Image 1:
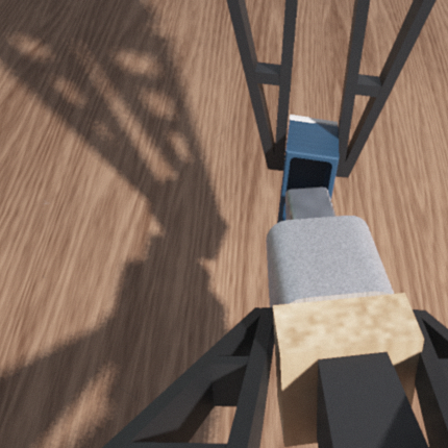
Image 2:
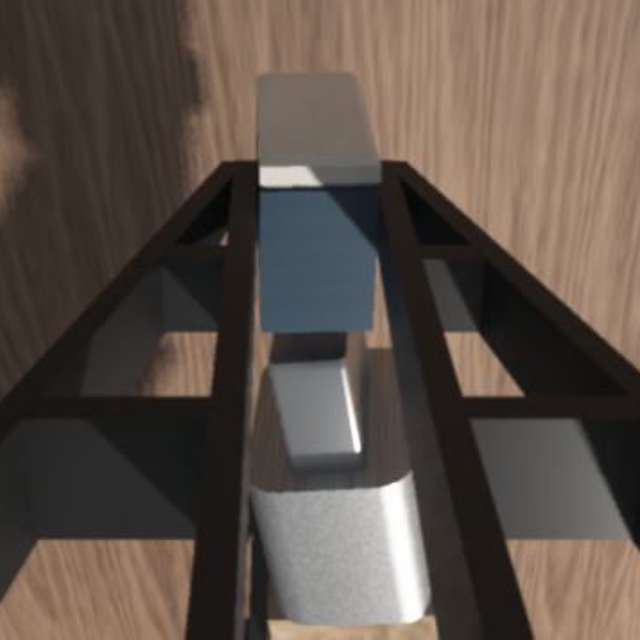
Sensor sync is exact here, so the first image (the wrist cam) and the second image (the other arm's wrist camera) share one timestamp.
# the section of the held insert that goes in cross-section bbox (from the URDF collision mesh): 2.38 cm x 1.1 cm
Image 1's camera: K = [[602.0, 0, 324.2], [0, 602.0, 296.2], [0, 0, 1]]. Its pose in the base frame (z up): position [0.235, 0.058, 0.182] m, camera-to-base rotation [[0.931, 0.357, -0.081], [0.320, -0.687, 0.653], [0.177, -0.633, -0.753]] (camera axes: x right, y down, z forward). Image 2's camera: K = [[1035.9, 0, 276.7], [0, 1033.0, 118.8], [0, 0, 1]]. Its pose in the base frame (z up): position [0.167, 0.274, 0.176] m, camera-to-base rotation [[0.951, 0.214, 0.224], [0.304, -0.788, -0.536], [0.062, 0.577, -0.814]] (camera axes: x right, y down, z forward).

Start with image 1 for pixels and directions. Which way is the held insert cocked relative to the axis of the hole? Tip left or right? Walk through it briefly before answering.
Tip at [306, 224]
50 mm back along its center line: [340, 360]
If it were straight, that would be at [299, 357]
The difference has a component of 41.0 px right
At about 4.85 px/mm, that's 41.0 / 4.85 = 8.5 mm
Its rear end leans asin(8.5 / 50) = 10° that way, so its tip points left
Final answer: Left

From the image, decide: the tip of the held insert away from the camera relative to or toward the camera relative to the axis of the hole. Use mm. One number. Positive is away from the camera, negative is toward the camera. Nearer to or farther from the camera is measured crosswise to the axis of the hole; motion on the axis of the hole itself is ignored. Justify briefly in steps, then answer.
Image 1: tip at [306, 224], hole at [305, 199]
Image 2: tip at [312, 310], hole at [310, 274]
Let g be the gap along the axis, d the offset away from image 1's camera, and s the offset to the right in image 1
s ≈ 0.4 mm
In image 1 it looks 6.8 mm out along the axis: 0.5 g + 0.86 d = 6.8
In image 2 it looks 5.1 mm out along the axis: 0.83 g - 0.55 d + 0.01 s = 5.1
Solving: g = 8.2 mm, d = 3.1 mm
Final answer: 3.1

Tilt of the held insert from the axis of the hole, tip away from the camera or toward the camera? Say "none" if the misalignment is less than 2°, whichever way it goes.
none

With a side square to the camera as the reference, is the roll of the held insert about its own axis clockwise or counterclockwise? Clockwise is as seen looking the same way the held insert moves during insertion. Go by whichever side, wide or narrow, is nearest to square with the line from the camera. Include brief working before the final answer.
Across its tip, its midline runs from [286, 226] to [325, 223]
Square to the camera, that would run from [287, 229] to [324, 220]
So it's rolled about 12° clockwise
Final answer: Clockwise

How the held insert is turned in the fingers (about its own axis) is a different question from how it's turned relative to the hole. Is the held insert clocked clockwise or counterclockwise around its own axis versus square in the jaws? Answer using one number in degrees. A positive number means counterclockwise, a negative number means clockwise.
0

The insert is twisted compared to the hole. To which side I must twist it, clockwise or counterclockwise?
Clockwise

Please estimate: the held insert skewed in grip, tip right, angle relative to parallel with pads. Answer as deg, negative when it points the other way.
-10

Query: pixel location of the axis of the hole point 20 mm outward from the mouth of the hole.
[303, 239]

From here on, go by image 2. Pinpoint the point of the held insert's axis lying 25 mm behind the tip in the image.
[337, 442]

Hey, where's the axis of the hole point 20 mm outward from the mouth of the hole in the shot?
[308, 390]

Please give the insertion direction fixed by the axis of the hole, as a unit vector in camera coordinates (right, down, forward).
[0.00, -0.91, -0.42]

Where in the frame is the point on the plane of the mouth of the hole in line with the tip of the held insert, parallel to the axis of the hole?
[313, 261]

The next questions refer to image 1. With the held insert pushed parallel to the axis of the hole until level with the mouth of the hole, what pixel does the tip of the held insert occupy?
[306, 208]

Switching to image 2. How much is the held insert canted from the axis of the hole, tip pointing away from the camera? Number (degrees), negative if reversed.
-1

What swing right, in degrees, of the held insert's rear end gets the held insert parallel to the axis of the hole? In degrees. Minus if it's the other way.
-10

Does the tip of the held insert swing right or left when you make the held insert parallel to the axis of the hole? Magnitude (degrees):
10° right
